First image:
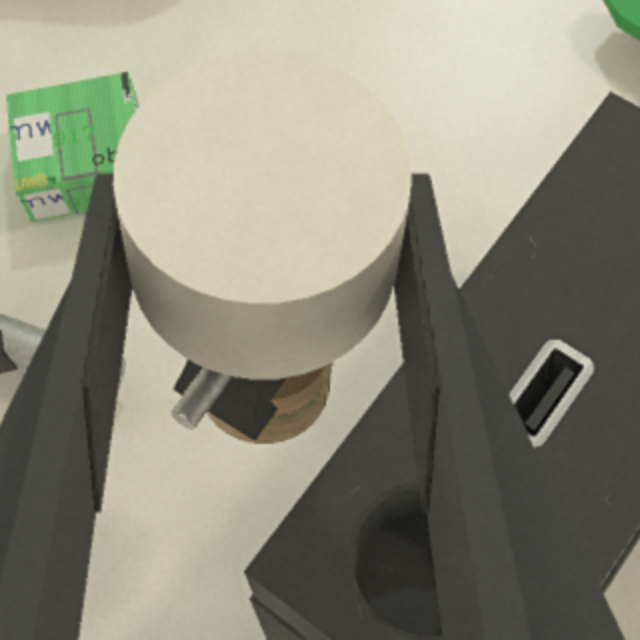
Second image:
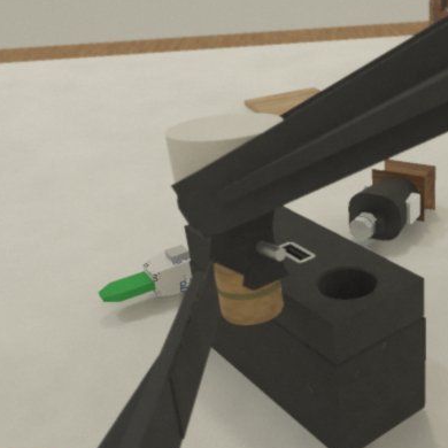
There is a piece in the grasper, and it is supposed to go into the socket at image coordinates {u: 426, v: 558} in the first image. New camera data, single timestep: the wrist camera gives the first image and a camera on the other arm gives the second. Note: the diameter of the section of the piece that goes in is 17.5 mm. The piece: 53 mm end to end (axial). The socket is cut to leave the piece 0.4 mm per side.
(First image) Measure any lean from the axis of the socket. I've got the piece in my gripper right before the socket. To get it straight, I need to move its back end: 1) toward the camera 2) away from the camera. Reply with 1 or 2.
1
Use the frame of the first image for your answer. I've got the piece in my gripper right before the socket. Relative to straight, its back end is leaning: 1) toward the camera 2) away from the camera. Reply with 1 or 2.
2
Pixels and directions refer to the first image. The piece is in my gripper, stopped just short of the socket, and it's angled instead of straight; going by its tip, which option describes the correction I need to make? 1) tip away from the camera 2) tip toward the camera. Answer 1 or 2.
1
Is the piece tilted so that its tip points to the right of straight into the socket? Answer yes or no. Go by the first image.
no
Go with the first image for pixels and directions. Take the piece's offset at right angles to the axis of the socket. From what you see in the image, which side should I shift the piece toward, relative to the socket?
The right
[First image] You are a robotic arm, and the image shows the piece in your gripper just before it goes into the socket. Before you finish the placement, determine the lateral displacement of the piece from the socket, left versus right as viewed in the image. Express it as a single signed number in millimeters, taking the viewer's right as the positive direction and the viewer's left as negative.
-18.2 mm
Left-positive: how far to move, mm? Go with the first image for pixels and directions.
-18.2 mm
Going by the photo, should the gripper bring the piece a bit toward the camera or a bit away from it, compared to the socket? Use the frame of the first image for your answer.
A bit toward the camera, 24.7 mm.
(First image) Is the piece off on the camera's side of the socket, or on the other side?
the other side
